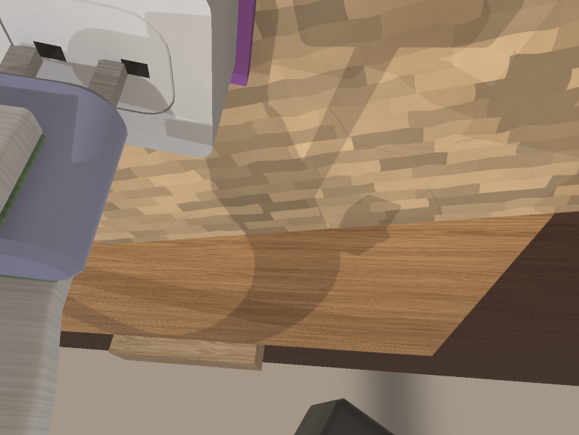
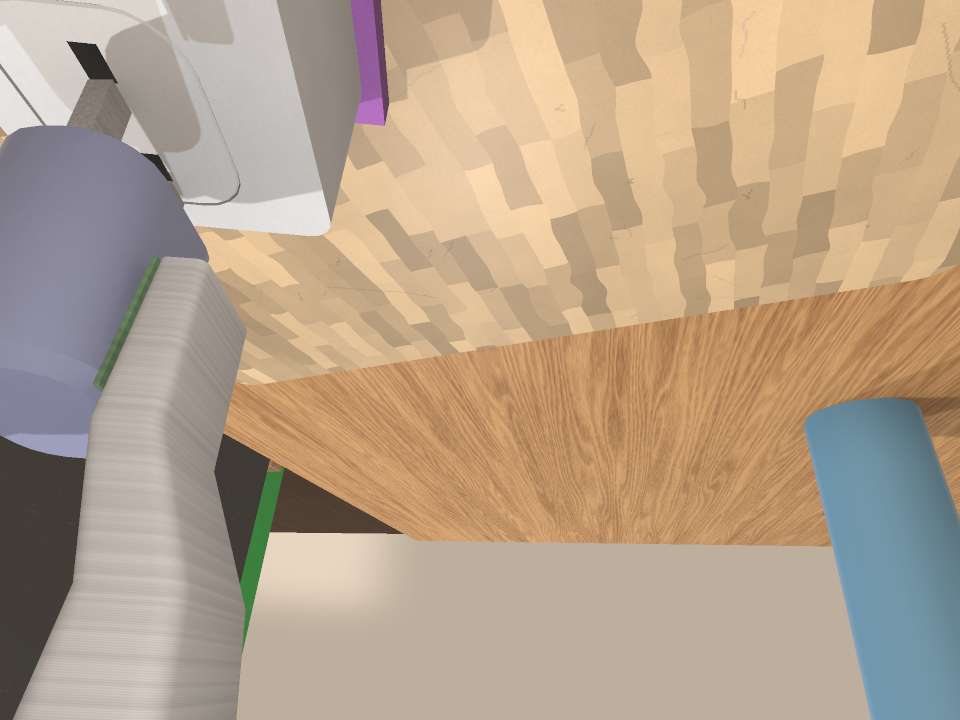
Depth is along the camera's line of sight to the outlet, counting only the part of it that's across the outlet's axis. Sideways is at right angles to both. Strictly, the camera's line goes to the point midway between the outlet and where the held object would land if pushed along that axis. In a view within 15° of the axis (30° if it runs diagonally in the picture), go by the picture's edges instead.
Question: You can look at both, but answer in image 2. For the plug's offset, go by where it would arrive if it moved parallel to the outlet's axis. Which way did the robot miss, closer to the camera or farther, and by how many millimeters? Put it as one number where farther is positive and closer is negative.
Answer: +3.9 mm
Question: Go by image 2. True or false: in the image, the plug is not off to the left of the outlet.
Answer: True
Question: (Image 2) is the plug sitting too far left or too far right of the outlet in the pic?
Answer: too far right
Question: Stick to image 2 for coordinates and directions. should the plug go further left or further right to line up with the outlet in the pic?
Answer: further left
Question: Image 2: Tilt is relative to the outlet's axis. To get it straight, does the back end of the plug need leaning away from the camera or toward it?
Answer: Away from the camera
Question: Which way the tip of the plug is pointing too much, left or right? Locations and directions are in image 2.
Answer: It points too much to the left.
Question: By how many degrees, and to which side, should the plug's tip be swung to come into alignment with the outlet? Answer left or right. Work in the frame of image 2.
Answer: 4.0 degrees, right
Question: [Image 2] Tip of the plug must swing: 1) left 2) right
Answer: 2
